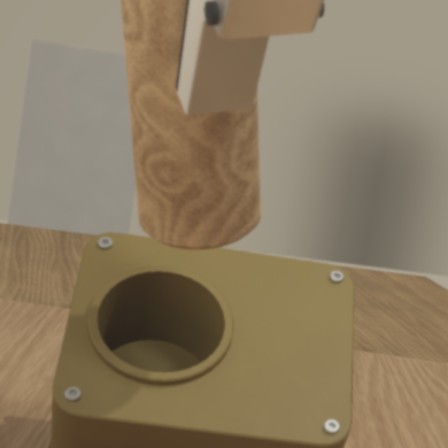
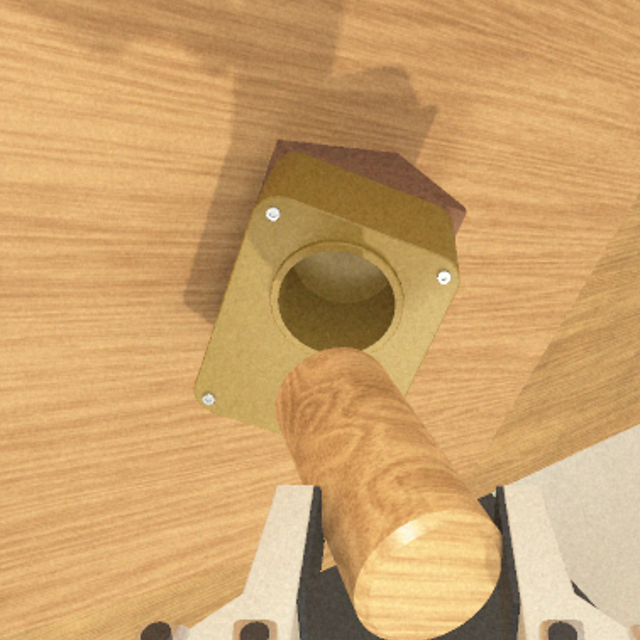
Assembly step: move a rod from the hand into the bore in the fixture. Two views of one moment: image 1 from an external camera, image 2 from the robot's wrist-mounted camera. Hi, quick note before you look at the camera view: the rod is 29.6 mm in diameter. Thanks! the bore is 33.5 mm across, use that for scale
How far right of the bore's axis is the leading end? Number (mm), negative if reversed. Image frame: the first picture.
+5.9
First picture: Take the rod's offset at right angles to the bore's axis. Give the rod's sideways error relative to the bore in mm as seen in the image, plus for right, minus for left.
+5.9 mm
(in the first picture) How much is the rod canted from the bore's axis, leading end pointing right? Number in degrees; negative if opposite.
+11
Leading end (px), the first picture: [200, 223]
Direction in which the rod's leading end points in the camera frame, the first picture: [-0.02, 0.87, 0.49]
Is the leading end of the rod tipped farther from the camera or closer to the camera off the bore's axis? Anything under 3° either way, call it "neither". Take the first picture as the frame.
Closer
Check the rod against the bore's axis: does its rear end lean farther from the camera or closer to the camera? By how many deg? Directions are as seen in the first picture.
19° farther
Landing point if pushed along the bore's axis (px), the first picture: [186, 312]
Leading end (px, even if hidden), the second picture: [331, 397]
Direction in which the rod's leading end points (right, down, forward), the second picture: [-0.36, -0.41, 0.84]
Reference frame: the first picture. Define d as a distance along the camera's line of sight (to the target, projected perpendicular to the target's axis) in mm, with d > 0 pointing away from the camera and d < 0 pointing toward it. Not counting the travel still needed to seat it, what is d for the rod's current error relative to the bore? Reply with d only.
3.8
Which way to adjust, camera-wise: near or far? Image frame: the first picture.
Near.
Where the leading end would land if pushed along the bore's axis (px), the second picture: [341, 325]
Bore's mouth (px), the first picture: [161, 320]
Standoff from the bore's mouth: 35.7 mm
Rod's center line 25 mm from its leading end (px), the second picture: [362, 452]
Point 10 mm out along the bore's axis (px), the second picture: [333, 321]
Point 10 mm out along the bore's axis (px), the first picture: [165, 296]
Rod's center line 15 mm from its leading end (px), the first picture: [197, 168]
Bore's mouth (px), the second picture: [336, 304]
